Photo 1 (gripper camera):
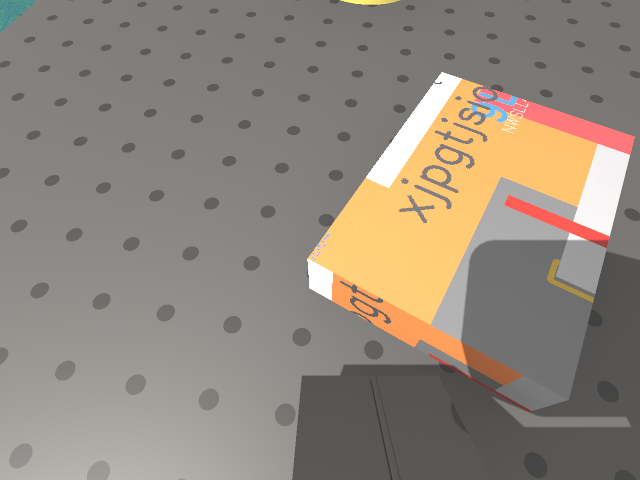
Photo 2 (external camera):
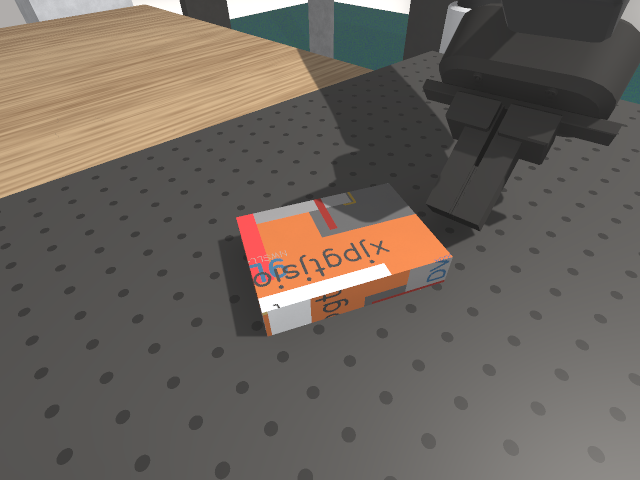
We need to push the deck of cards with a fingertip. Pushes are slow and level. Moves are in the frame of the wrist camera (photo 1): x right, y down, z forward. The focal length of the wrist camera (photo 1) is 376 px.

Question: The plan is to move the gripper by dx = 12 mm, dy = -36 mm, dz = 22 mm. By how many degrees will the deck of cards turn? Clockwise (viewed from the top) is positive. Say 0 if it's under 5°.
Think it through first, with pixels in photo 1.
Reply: The push goes from [368, 417] to [403, 252].
In photo 1, it goes mostly up.
The center of mass is at [477, 210].
The push's line passes left of the center of mass.
Pushing up, left of the center of mass, turns it clockwise.
Answer: 7

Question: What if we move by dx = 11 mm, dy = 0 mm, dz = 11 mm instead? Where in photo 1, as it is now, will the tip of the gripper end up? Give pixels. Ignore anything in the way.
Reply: [405, 397]

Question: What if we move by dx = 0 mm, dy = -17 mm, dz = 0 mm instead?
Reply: [368, 341]

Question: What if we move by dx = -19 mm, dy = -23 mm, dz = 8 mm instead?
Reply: [287, 306]
